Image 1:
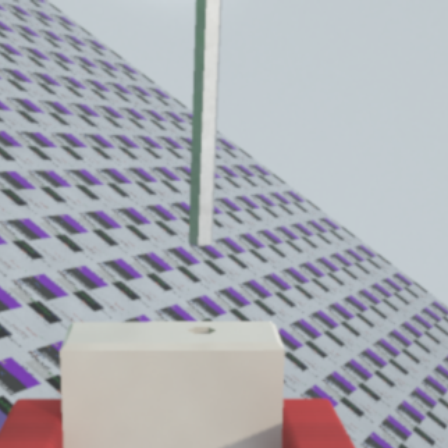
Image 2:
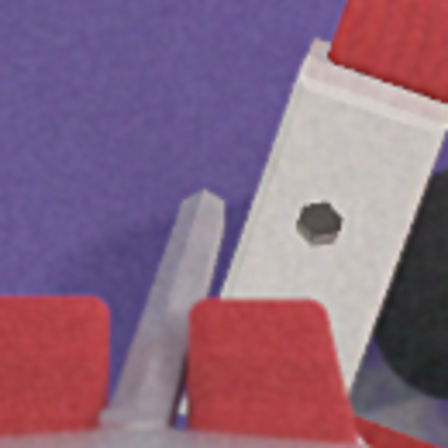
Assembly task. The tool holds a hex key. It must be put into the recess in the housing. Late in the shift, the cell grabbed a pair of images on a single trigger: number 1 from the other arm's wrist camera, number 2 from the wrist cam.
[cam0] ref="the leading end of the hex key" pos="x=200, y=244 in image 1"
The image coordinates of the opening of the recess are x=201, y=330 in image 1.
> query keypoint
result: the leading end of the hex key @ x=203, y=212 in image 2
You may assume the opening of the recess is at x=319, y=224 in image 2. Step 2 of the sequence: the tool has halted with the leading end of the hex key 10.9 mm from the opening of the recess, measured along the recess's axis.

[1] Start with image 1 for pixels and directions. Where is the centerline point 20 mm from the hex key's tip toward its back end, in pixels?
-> x=205, y=107
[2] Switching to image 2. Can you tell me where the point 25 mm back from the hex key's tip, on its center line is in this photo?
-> x=185, y=275
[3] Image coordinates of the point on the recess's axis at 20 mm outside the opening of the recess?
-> x=305, y=274
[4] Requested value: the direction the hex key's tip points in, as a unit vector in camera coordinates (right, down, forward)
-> [0.10, -0.20, 0.97]
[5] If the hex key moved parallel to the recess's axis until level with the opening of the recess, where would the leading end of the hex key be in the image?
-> x=216, y=187
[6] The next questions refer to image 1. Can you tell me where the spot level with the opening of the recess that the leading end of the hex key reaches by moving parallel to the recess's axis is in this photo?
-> x=200, y=314
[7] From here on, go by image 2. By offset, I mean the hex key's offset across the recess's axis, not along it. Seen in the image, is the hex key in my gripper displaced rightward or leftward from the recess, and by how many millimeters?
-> Leftward, 8.7 mm
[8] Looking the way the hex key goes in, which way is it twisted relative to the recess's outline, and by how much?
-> Counterclockwise, 18°
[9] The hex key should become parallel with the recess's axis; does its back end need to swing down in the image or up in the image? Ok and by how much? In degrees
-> 1° down
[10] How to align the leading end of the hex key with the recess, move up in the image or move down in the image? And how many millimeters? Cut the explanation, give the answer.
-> 2.9 mm down
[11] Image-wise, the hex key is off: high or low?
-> High
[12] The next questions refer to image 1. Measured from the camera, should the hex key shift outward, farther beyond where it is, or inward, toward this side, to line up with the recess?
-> Inward
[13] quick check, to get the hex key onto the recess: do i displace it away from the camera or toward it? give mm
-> toward the camera, 9.2 mm
